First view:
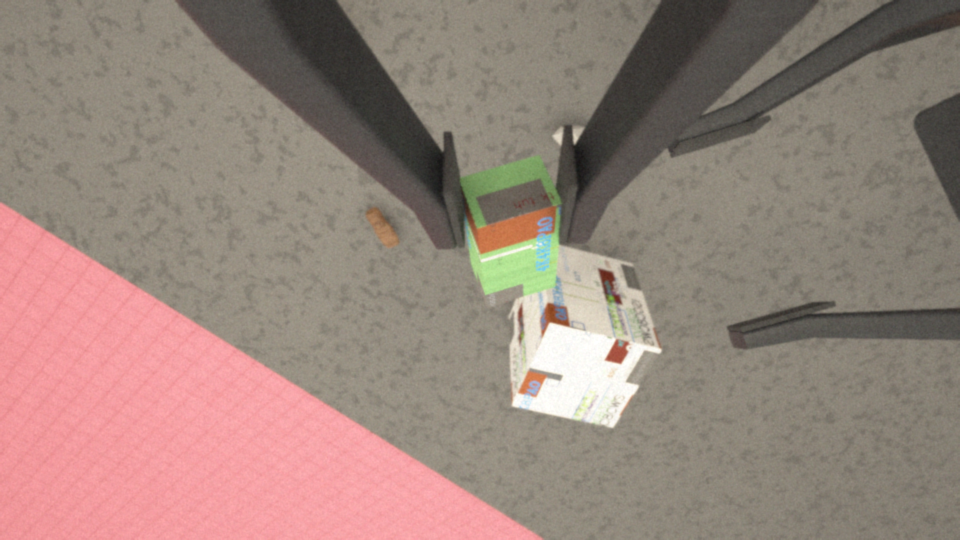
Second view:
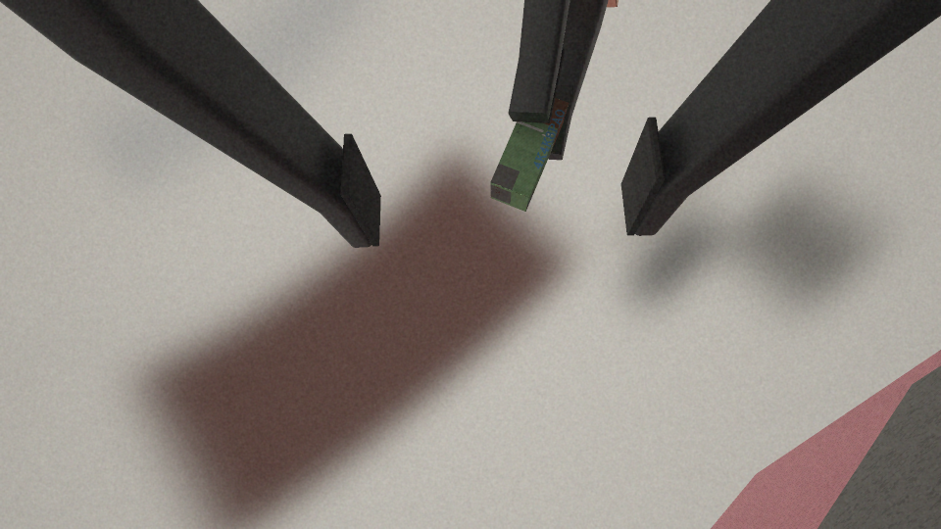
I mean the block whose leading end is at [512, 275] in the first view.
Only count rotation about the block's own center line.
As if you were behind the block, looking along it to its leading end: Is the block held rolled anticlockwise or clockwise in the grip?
anticlockwise
